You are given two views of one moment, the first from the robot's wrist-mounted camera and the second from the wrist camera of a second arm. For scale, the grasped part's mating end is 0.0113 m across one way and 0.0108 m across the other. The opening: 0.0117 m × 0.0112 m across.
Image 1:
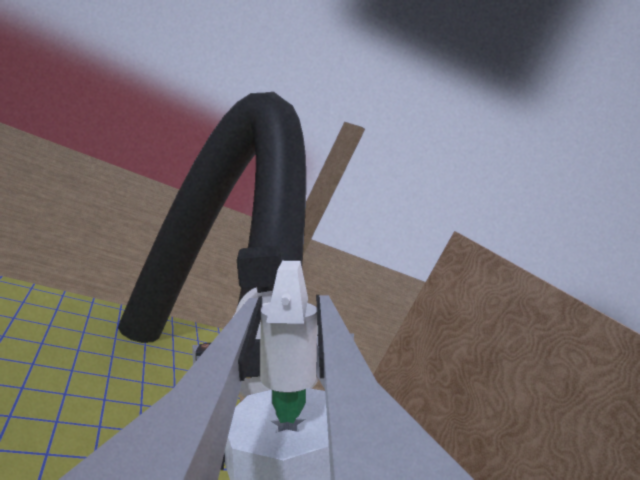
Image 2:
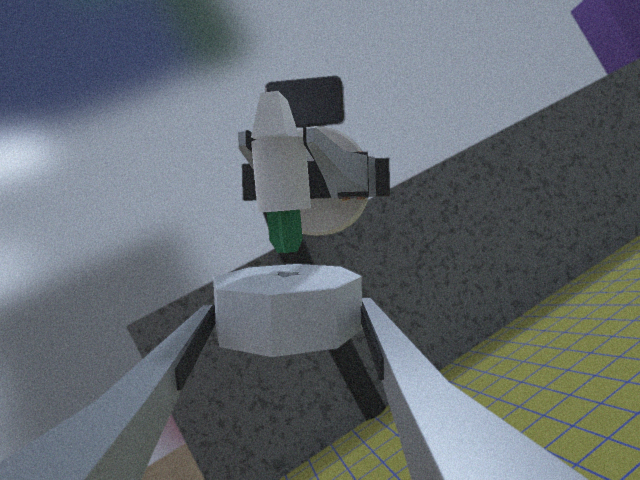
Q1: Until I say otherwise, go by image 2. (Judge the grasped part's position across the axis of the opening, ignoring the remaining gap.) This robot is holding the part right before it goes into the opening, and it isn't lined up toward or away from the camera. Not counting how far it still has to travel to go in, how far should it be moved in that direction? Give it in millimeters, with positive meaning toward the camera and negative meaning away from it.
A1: +7 mm
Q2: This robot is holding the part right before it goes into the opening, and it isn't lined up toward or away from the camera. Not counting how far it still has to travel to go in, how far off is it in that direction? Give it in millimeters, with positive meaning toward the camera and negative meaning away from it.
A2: -7 mm
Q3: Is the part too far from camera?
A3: Yes
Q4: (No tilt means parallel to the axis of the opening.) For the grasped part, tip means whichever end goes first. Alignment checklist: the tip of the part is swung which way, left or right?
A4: right
